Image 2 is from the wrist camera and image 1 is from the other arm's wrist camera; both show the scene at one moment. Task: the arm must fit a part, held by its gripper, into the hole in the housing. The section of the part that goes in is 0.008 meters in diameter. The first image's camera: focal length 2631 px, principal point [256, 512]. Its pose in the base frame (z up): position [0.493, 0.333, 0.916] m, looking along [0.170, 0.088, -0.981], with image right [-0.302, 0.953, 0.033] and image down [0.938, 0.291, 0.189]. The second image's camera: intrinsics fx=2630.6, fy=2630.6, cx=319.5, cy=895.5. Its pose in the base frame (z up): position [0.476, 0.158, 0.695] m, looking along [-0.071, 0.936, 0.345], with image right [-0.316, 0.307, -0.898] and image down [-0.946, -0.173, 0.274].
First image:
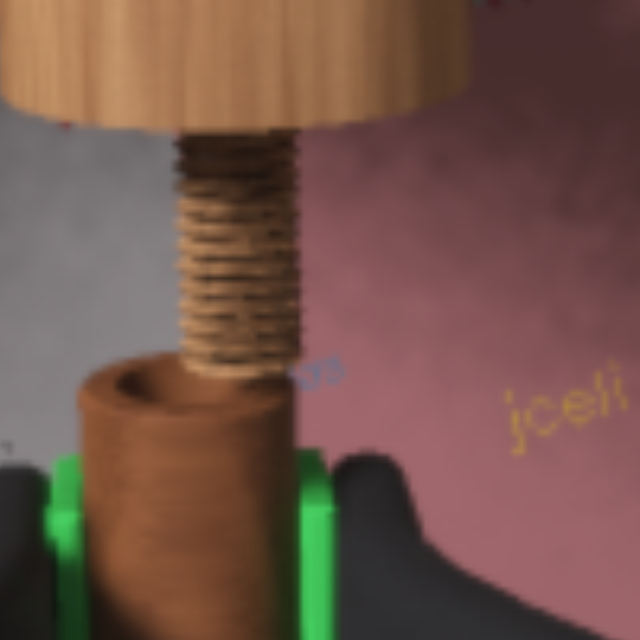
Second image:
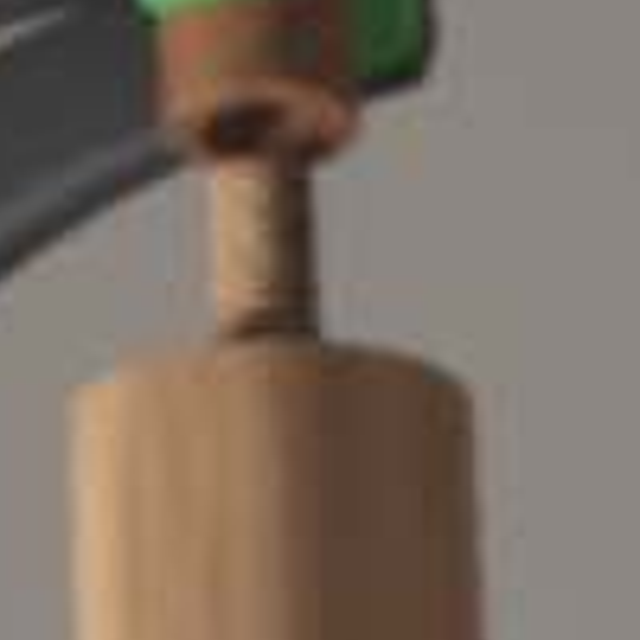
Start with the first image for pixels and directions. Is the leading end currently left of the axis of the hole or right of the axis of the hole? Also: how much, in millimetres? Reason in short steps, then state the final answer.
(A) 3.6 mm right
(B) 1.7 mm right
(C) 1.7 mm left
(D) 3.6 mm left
Leading end at [242, 362], hole at [187, 381]
Gap along the axis ≈ 1.8 mm
Pushed straight in, it lands at [243, 388]
Its miss has a component of 55.7 px right
Scale that way ≈ 15.62 px/mm
Offset = 55.7 / 15.62 = 3.6 mm
=> A
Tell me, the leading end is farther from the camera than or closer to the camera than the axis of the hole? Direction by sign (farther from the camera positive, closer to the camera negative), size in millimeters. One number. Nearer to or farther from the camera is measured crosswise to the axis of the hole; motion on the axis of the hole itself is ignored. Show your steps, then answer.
The first image: leading end at [242, 362], hole at [187, 381]
The second image: leading end at [261, 182], hole at [263, 133]
Let g be the gap along the axis, d the offset away from the first image's camera, and s the offset to the right in the first image
s ≈ 3.6 mm
In the first image it looks 1.1 mm out along the axis: 0.95 g + 0.3 d = 1.1
In the second image it looks -0.3 mm across the axis (right is positive): 0.92 d + 0.38 s = -0.3
Solving: g = 1.7 mm, d = -1.8 mm
=> -1.8
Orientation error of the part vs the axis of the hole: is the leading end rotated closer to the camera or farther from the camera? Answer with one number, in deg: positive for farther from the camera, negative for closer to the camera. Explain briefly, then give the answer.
If it were straight, the part would be seen about 73° from end-on
It's seen about 73° from end-on
Its tail end leans 73 - 73 = 0°
=> 0
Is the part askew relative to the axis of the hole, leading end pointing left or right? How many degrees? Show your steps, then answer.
Leading end at [242, 362]
20 mm back along its center line: [233, 47]
If it were straight, that would be at [233, 47]
The difference has a component of 0.0 px left
At about 16.44 px/mm, that's 0.0 / 16.44 = 0.0 mm
Its tail end leans asin(0.0 / 20) = 0° that way
=> 0°
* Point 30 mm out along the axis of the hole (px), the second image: [280, 537]
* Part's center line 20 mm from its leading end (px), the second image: [272, 444]
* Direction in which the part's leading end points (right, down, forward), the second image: [-0.04, -0.98, 0.18]
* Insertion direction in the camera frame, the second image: [-0.04, -0.98, 0.18]
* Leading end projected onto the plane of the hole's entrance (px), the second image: [260, 159]
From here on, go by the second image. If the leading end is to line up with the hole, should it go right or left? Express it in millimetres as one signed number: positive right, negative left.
0.3
